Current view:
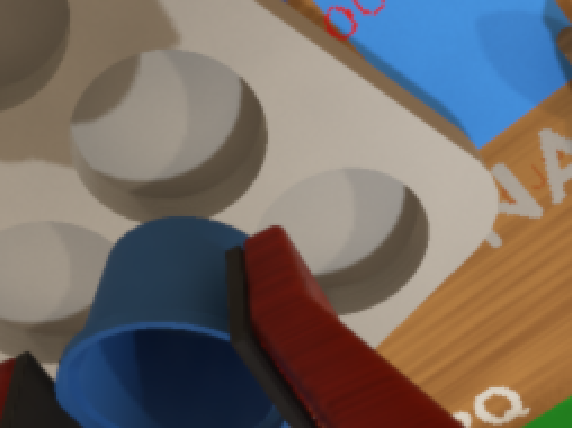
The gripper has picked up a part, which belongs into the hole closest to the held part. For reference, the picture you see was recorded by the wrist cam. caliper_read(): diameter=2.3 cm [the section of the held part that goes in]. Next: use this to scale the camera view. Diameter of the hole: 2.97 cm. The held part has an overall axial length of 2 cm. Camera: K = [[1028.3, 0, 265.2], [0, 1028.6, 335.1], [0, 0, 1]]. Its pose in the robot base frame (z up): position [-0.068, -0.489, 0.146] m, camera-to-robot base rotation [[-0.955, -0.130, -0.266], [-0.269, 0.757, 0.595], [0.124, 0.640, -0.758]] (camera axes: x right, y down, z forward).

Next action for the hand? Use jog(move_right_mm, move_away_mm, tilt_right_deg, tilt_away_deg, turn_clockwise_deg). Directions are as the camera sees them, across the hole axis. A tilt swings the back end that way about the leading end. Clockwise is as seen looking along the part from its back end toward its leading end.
jog(-1.1, -5.1, 11, -9, 0)
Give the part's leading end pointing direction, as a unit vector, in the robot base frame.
[-0.13, -0.21, -0.97]
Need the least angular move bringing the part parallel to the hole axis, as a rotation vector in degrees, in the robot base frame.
[12, -7, 0]
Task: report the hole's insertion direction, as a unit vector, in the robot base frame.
[0.00, 0.00, -1.00]
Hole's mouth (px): (169, 143)
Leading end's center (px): (192, 280)
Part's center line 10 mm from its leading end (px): (184, 337)
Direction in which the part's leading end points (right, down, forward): [0.06, -0.76, 0.65]
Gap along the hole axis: 28 mm
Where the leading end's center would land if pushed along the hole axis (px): (179, 171)
